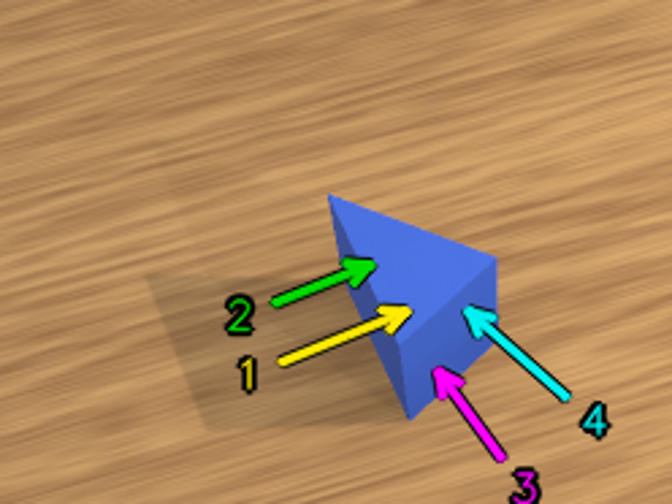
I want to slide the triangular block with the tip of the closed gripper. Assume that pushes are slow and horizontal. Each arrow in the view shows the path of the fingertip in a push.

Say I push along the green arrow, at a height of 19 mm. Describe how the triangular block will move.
It slides, and turns clockwise by about 35° (seen from above).

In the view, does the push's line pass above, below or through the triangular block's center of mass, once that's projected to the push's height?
Above it
